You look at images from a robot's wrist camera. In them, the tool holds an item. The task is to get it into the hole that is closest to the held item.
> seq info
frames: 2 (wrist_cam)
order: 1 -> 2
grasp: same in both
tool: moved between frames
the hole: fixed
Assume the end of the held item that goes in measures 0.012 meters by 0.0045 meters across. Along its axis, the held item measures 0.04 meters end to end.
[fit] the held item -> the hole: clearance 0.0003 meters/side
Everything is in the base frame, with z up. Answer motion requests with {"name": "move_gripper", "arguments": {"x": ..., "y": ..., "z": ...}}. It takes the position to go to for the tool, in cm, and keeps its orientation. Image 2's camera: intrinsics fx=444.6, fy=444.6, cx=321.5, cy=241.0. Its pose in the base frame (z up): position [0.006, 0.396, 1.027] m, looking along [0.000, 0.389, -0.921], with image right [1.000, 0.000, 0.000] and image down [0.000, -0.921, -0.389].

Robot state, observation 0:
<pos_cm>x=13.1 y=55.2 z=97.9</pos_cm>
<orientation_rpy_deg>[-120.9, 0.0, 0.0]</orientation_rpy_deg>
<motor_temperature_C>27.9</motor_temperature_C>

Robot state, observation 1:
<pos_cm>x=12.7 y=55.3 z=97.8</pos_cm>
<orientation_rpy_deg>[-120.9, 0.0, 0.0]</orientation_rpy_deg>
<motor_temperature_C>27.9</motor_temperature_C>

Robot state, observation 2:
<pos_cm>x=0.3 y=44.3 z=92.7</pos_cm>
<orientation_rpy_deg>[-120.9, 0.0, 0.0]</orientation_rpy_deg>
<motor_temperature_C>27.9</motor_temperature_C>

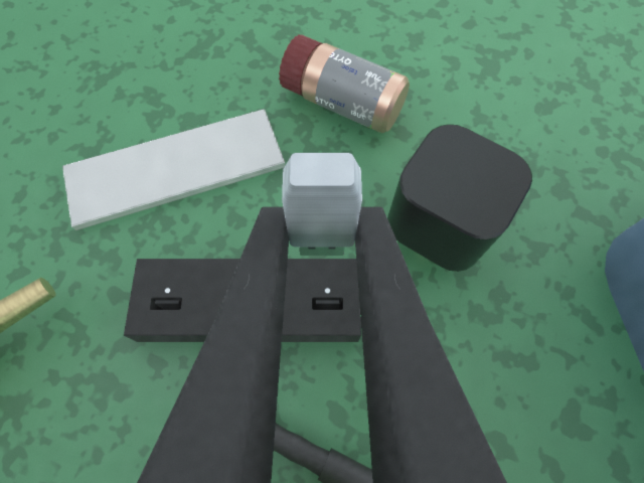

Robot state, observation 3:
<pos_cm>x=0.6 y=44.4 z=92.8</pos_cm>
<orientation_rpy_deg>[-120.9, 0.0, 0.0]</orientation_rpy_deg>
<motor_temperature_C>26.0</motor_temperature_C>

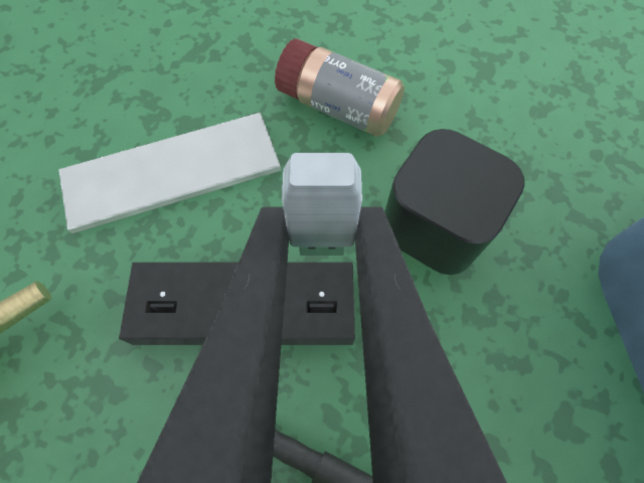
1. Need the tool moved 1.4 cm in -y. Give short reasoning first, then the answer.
Now at x=0.6 y=44.4 z=92.8
Move by x=0.0 y=-1.4 z=0.0
x: 0.6 + 0.0 = 0.6
y: 44.4 - 1.4 = 43.0
z: 92.8 + 0.0 = 92.8
Answer: {"name": "move_gripper", "arguments": {"x": 0.6, "y": 43.0, "z": 92.8}}
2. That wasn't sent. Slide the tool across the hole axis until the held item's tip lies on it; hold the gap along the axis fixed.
{"name": "move_gripper", "arguments": {"x": 0.6, "y": 44.4, "z": 92.8}}
